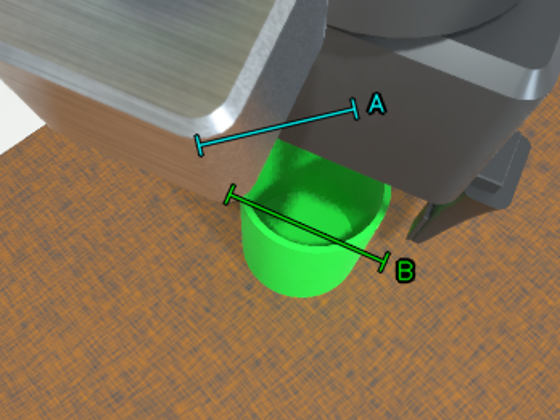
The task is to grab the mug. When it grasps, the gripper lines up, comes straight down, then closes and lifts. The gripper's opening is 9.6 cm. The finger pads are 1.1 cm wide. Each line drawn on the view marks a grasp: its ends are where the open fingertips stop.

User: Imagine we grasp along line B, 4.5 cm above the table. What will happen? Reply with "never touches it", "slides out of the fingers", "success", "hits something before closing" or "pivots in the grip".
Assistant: success
